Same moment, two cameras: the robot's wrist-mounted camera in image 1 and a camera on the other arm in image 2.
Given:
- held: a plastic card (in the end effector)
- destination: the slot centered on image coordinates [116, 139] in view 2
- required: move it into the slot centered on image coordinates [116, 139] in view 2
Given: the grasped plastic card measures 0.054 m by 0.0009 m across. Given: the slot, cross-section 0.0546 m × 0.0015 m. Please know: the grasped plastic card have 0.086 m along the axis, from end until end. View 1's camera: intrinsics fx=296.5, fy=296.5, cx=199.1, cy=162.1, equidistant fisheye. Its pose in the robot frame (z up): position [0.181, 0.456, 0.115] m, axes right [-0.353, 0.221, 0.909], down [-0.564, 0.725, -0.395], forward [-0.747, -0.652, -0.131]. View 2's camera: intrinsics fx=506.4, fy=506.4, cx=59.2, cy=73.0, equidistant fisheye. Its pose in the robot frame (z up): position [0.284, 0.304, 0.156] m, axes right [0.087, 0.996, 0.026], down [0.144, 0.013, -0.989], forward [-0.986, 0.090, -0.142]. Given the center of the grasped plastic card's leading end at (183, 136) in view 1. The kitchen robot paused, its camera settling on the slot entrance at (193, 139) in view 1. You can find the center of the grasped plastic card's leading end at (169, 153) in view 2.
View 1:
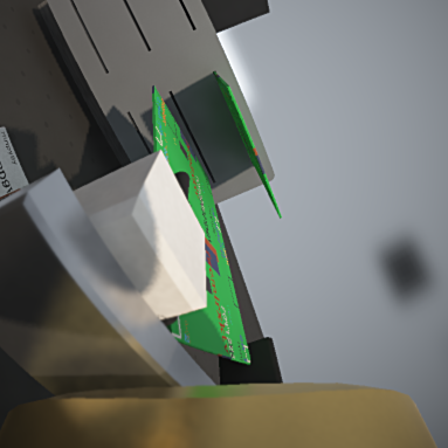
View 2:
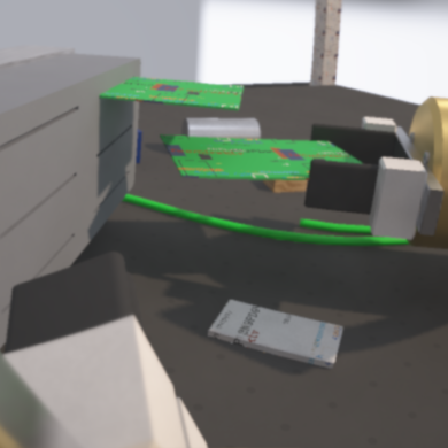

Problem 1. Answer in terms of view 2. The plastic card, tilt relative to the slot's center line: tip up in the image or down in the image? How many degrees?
4 deg down

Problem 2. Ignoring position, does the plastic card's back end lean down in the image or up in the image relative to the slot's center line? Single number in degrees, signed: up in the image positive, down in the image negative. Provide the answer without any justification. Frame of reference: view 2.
4

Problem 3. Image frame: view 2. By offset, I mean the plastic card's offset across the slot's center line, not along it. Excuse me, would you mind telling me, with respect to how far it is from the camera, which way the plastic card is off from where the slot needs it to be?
Too near the camera

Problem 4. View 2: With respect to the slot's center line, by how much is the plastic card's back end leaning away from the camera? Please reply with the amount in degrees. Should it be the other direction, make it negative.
20

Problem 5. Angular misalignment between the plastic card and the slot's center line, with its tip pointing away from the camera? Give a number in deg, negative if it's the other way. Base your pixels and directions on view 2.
-20

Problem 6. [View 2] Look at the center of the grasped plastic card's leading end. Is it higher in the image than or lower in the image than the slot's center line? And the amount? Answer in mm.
3.1 mm lower
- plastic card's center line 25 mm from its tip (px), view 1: (190, 178)
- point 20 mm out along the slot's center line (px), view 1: (194, 153)
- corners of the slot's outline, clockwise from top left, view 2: (97, 154), (131, 124), (131, 127), (97, 157)
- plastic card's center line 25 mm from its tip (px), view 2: (228, 155)
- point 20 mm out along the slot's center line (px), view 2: (161, 144)
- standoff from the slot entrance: 25.4 mm
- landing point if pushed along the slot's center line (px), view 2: (109, 145)
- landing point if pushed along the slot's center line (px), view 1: (184, 121)
